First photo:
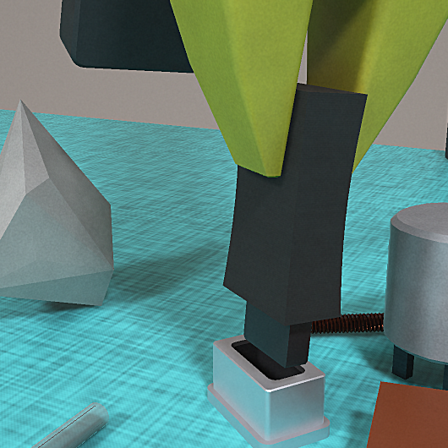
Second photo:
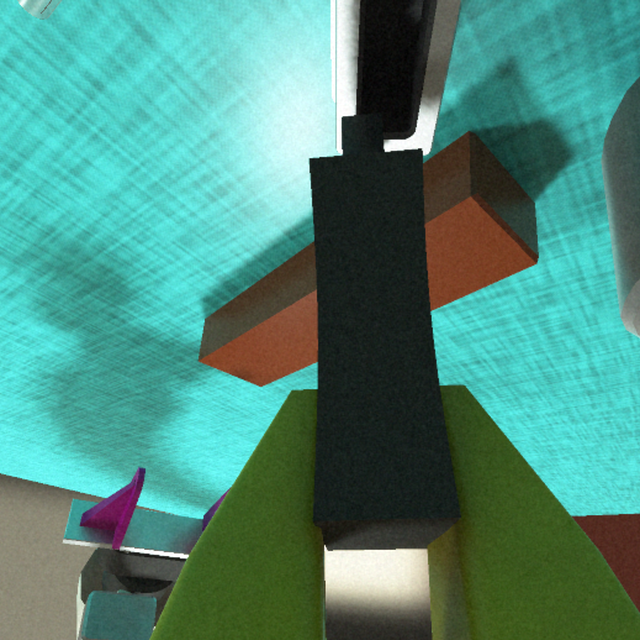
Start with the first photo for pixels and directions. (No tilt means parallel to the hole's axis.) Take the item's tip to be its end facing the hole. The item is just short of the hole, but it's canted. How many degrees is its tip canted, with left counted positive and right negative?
+4°
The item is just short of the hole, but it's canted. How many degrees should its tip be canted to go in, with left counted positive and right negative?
-4°
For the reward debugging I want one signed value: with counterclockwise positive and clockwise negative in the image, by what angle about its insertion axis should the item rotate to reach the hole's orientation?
-2°
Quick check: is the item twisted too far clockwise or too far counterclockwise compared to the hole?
counterclockwise
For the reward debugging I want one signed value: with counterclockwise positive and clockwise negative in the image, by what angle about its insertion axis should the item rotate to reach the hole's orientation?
-2°
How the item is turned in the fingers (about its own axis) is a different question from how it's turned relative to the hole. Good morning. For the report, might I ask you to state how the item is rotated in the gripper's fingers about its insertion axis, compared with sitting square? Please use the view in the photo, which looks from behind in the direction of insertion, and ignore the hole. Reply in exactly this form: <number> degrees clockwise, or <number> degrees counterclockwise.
2 degrees counterclockwise
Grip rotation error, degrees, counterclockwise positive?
+2°
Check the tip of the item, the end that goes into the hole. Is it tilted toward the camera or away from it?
Toward the camera
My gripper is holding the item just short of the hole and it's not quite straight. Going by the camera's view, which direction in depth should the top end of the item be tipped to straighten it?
Toward the camera
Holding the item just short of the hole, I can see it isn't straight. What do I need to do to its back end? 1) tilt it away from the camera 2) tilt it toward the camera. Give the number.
2
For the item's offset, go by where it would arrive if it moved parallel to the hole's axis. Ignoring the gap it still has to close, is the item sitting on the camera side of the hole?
Yes
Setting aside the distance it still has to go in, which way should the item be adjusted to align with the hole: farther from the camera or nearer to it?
Farther
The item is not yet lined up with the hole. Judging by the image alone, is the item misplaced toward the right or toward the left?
Toward the right
